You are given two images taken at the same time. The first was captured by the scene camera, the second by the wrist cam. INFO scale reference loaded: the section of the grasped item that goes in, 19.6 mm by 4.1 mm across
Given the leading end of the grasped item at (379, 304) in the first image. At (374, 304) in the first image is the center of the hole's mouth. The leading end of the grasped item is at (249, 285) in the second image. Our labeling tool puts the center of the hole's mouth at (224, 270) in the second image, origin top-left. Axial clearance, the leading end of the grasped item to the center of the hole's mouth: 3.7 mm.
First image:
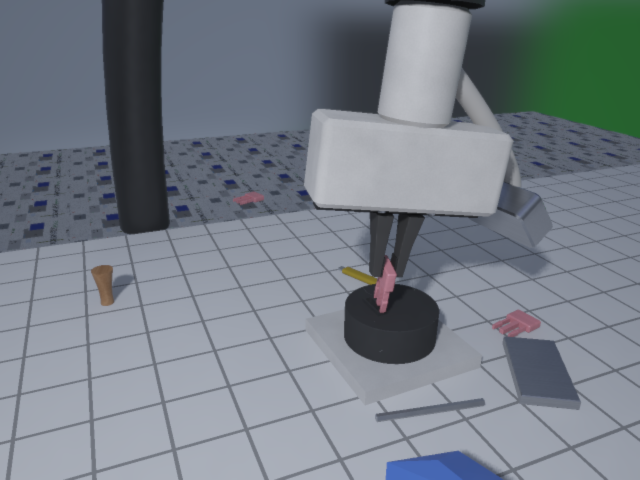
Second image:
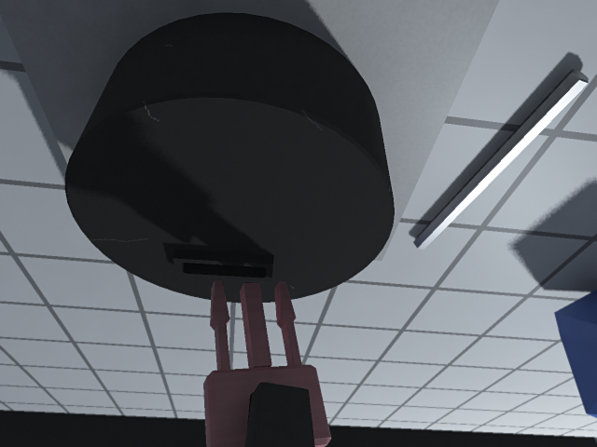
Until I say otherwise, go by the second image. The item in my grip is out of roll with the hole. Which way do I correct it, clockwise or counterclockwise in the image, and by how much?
Counterclockwise, by 14°.
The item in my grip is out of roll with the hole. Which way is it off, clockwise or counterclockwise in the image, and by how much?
Clockwise, by 14°.
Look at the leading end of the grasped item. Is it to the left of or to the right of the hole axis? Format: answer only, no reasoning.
Right
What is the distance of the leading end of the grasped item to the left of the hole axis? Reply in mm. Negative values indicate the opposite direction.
-6.4
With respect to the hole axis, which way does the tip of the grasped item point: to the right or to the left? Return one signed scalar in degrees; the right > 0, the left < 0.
-11
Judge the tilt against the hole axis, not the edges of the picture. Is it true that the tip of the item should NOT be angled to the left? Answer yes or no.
yes
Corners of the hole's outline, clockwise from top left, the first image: (365, 298), (370, 297), (385, 310), (379, 311)
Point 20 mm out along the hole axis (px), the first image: (376, 280)
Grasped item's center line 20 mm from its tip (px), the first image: (383, 283)
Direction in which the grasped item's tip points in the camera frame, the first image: [-0.09, 0.82, 0.56]
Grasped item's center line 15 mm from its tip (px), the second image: (257, 344)
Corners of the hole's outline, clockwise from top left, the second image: (180, 262), (266, 267), (265, 278), (182, 273)
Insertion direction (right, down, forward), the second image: [0.01, -0.78, 0.62]
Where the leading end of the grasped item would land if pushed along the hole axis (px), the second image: (250, 272)
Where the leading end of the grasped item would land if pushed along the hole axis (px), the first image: (379, 308)
